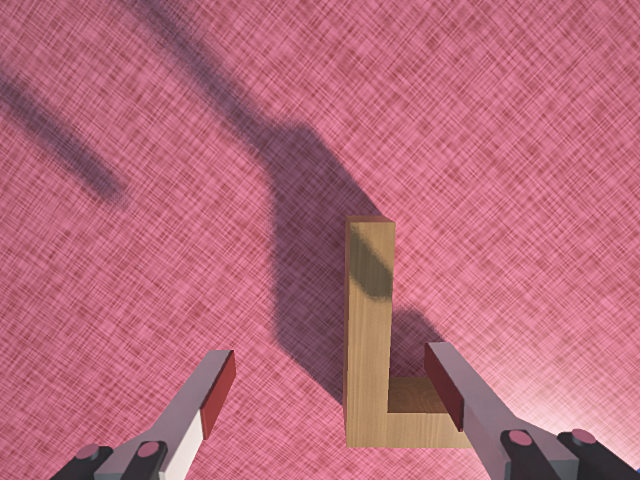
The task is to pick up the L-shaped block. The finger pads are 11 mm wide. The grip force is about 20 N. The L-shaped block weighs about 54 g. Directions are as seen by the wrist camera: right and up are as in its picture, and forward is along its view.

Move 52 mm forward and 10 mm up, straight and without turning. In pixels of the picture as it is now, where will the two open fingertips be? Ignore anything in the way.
(260, 310) and (394, 305)

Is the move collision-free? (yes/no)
no

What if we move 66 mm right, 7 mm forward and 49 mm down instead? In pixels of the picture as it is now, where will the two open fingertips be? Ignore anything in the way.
(393, 468) and (573, 462)
